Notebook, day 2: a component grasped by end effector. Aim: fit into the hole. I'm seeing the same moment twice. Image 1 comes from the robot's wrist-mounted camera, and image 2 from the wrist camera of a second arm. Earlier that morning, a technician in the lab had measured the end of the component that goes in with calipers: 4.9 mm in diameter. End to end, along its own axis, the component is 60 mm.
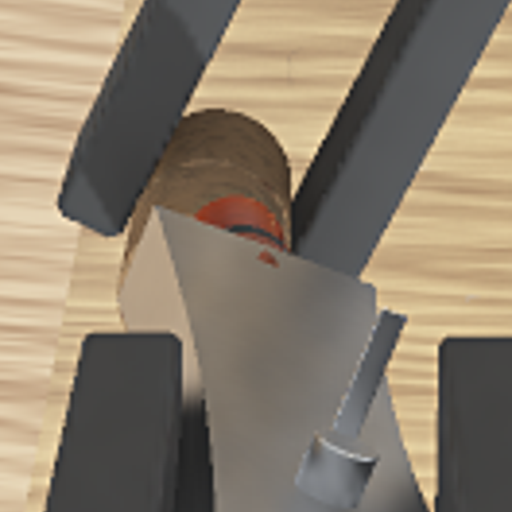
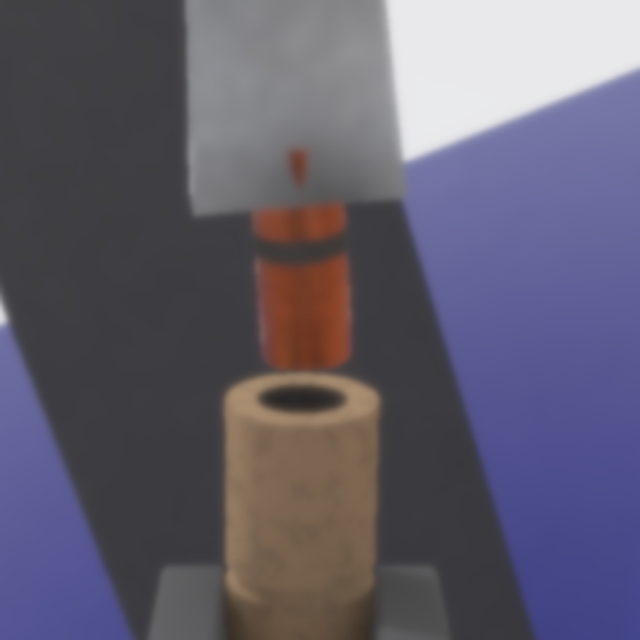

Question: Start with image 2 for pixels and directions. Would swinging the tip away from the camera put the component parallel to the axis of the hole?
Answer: No

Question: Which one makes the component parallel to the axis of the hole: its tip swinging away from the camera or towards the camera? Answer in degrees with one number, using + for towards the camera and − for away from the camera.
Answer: +3.1

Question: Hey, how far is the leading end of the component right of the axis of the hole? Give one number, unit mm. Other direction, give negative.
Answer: +0.3

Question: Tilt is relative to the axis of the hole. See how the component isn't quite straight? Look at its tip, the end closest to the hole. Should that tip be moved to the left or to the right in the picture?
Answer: Left

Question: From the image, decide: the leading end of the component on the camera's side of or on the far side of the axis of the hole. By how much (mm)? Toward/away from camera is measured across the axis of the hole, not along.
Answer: Camera's side, 4.4 mm

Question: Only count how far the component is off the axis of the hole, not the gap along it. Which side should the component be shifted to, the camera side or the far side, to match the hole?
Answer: The far side, 4.4 mm.
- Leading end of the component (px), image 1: (234, 242)
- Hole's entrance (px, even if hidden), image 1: (202, 297)
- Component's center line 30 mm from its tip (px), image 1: (279, 430)
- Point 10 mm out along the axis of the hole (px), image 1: (195, 357)
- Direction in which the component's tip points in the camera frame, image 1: [-0.07, -0.31, 0.95]
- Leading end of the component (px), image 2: (307, 355)
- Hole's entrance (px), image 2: (302, 398)
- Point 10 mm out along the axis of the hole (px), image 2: (304, 227)
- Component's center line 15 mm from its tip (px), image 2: (290, 82)
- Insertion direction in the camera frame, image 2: [-0.01, 0.90, 0.43]
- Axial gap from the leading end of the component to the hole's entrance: 4.1 mm
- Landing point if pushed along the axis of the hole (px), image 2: (306, 425)
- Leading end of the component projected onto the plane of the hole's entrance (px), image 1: (236, 220)
